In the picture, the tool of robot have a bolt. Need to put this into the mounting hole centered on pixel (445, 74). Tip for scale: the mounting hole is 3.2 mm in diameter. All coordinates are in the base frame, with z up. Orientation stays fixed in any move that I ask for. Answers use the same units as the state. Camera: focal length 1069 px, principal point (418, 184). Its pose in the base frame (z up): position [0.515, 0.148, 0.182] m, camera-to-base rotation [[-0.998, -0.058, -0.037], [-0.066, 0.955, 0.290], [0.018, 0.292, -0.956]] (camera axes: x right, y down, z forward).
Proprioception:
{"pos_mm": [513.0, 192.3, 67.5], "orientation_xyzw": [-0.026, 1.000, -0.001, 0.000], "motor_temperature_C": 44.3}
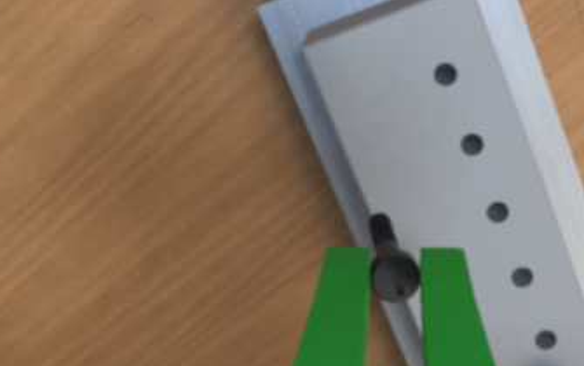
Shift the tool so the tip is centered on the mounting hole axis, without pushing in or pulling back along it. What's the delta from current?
[-7.8, -17.2, 0.0]
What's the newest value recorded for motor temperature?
44.3 C
